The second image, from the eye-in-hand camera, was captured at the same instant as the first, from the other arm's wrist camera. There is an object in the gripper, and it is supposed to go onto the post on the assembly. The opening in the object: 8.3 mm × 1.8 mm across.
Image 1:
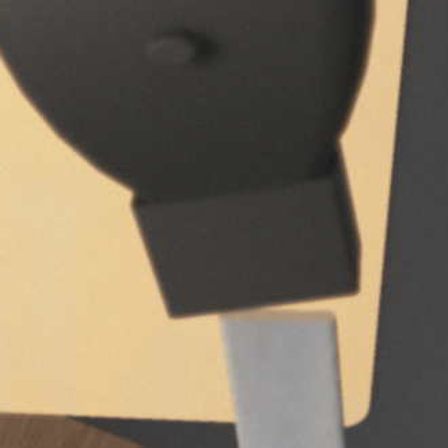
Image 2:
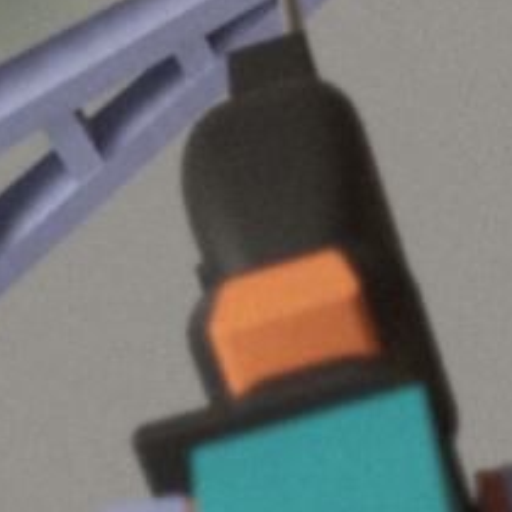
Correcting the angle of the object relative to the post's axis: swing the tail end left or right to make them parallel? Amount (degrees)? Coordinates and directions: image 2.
0°
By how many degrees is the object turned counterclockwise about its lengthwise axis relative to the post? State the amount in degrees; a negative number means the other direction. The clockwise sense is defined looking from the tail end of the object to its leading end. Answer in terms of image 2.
4
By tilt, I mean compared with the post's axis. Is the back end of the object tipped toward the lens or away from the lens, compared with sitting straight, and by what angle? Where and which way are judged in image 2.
Toward the lens, 7°
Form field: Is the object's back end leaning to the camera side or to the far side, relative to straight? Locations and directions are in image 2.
The back end leans 7° to the camera side.
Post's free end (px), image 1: (277, 315)
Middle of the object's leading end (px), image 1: (266, 283)
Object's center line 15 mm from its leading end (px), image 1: (206, 63)
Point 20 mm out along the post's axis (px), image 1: (243, 24)
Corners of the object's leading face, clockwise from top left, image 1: (179, 270), (362, 244), (361, 298), (168, 323)
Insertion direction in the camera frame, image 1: [0.09, 0.69, 0.72]
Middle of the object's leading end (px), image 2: (290, 118)
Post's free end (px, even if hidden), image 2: (305, 89)
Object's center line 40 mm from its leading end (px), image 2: (332, 439)
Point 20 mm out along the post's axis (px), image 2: (332, 257)
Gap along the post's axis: 3.5 mm
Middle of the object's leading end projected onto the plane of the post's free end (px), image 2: (286, 91)
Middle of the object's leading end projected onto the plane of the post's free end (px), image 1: (271, 327)
